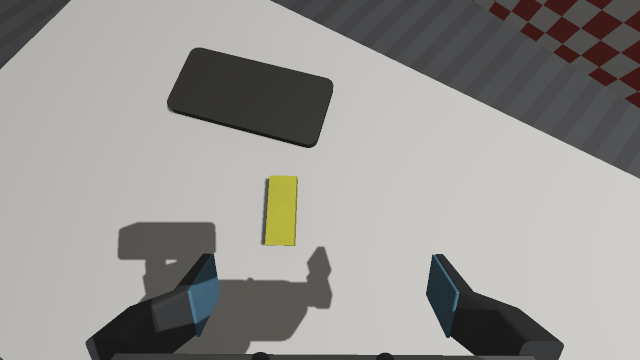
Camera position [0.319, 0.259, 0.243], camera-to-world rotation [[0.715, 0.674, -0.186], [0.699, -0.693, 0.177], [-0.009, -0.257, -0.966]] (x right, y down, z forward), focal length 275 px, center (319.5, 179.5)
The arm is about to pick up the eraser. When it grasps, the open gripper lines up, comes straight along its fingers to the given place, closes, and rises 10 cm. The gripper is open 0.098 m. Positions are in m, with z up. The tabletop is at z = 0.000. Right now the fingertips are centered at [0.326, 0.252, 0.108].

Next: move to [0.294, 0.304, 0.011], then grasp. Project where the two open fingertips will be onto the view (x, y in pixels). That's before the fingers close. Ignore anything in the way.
[281, 193] and [395, 193]

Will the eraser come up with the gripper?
No
